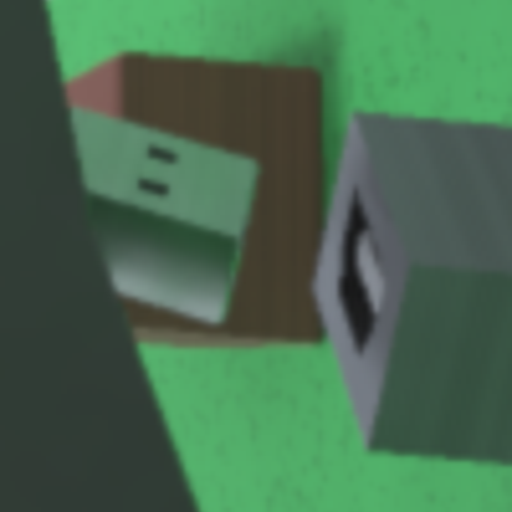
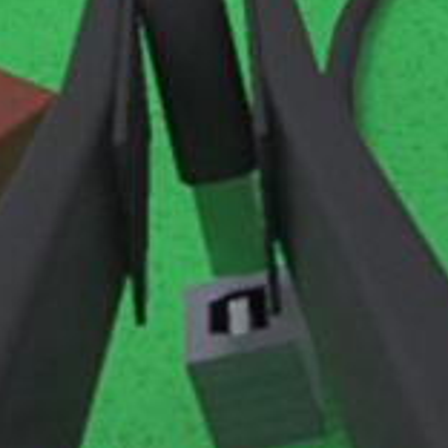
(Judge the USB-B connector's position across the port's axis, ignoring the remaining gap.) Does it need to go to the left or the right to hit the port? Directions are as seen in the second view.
left
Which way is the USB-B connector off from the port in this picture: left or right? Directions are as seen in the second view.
right
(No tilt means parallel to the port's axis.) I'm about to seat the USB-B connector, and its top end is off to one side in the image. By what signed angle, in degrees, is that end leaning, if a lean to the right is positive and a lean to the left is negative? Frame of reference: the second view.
5°
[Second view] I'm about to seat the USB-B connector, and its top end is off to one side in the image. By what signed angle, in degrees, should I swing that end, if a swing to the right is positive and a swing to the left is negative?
-5°
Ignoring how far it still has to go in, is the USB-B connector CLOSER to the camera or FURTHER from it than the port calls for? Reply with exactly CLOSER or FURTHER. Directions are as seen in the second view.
CLOSER
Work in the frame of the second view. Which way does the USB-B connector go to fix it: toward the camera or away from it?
Away from the camera, 2.4 mm.
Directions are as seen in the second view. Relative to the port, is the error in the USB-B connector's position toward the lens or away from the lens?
Toward the lens
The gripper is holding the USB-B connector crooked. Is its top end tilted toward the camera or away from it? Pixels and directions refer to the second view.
away
